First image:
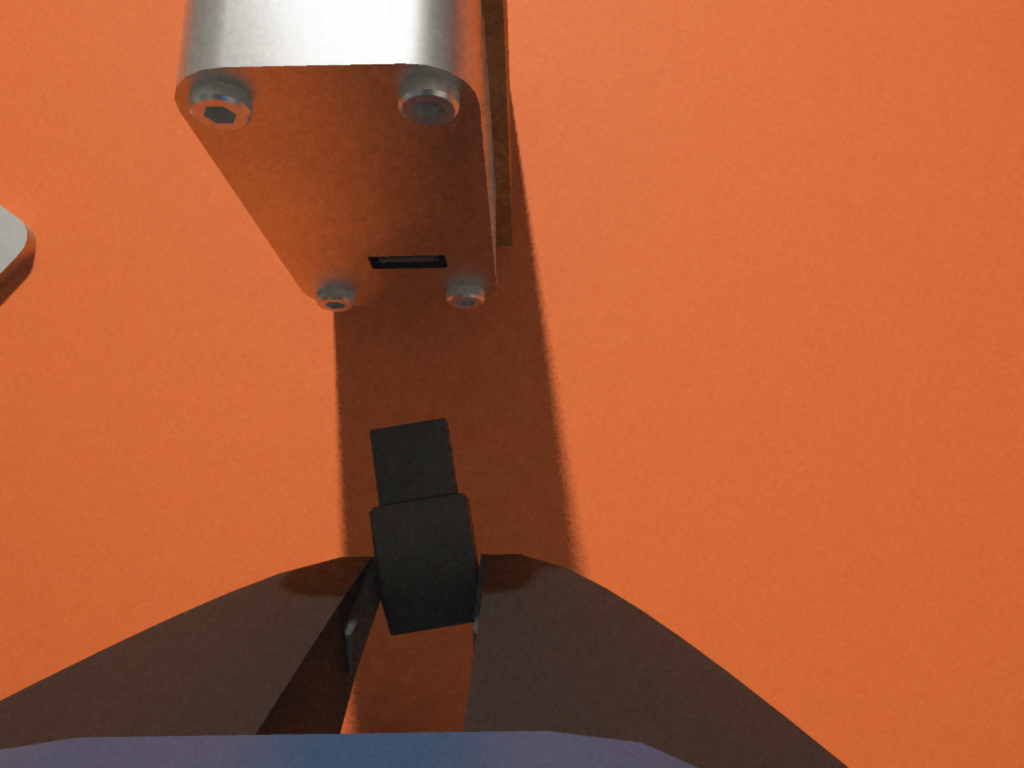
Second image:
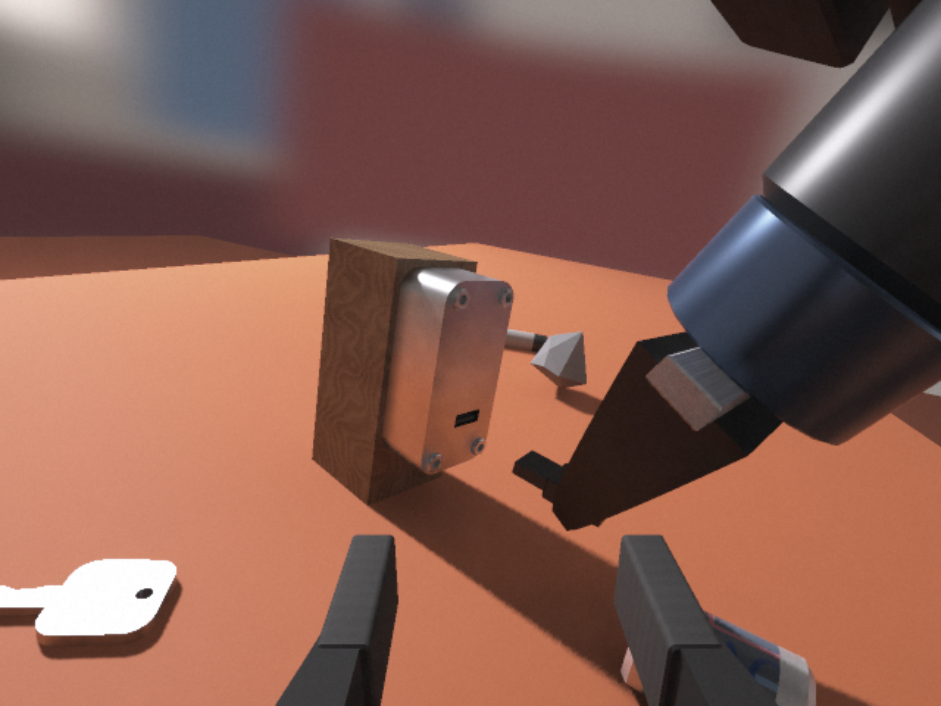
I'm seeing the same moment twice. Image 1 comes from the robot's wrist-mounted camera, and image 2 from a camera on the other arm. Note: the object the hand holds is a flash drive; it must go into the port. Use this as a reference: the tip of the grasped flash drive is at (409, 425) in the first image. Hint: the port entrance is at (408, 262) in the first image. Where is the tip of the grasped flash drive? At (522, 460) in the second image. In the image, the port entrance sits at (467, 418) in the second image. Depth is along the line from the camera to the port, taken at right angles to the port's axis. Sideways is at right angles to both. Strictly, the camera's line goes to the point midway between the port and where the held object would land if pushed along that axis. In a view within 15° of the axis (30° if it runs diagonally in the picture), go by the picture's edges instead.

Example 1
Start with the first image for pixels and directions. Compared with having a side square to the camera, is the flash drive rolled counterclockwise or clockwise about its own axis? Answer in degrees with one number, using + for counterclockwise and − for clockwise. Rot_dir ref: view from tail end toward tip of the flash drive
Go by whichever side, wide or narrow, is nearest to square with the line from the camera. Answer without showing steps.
+6

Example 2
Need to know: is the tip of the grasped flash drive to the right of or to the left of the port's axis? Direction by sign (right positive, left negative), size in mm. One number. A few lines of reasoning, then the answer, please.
Tip at (409, 425), port at (408, 262)
Gap along the axis ≈ 26.0 mm
Pushed straight in, it lands at (412, 272)
Its miss has a component of 4.2 px right
Scale that way ≈ 6.15 px/mm
Offset = 4.2 / 6.15 = 0.7 mm
Final answer: +0.7

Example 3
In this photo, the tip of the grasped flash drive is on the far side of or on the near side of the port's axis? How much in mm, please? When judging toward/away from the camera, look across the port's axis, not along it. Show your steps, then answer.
The first image: tip at (409, 425), port at (408, 262)
The second image: tip at (522, 460), port at (467, 418)
Let g be the gap along the axis, d the offset away from the first image's camera, and s the offset to the right in the first image
s ≈ 0.7 mm
In the first image it looks 25.5 mm out along the axis: 0.91 g + 0.41 d = 25.5
In the second image it looks 3.7 mm across the axis (down is positive): 0.93 d - 0.37 s = 3.7
Solving: g = 26.1 mm, d = 4.3 mm
Final answer: Far side, 4.3 mm

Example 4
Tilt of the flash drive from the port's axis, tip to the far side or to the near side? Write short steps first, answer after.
If it were straight, the flash drive would be seen about 77° from end-on
It's seen about 81° from end-on
Its tail end leans 81 - 77 = 4° to the far side, so its tip points to the near side
Final answer: Near side

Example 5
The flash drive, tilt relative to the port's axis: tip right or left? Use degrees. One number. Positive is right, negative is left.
-9
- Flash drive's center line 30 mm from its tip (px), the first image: (435, 620)
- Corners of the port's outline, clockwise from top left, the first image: (367, 256), (445, 255), (448, 267), (372, 269)
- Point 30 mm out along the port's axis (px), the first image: (404, 444)
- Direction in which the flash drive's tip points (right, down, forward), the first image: [-0.16, -0.97, 0.20]
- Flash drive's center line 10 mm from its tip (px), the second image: (548, 475)
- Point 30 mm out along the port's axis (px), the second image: (534, 454)
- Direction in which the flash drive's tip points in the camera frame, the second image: [-0.79, -0.37, 0.48]
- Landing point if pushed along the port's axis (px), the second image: (465, 429)

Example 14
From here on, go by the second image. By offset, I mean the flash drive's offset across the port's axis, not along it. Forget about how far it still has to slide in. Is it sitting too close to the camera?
No

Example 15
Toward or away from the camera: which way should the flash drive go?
Toward the camera
